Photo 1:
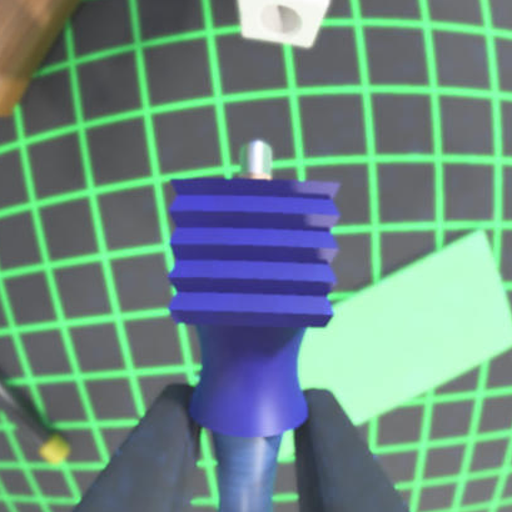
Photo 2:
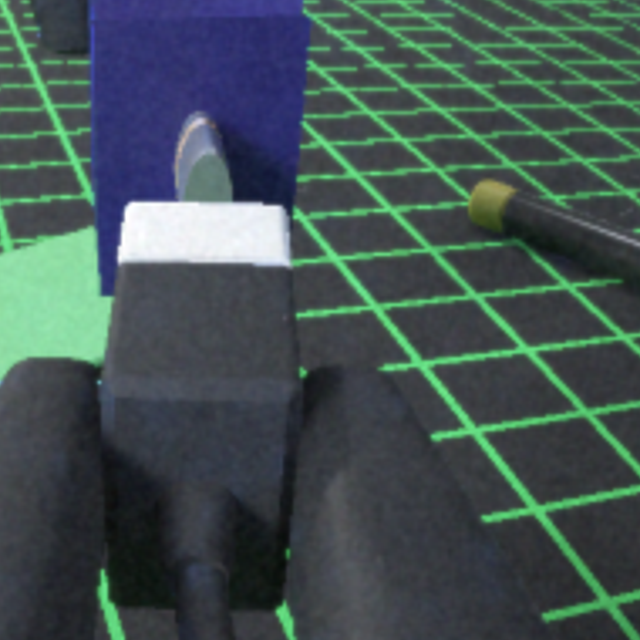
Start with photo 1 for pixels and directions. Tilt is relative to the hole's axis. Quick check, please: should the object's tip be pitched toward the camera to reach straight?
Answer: Yes

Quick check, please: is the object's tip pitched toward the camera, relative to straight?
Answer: No

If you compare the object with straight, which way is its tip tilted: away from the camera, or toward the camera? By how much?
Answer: Away from the camera, 8 degrees

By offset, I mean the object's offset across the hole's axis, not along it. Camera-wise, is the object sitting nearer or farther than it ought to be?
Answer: farther

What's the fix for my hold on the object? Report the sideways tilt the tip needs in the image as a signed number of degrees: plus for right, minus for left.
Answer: 8°
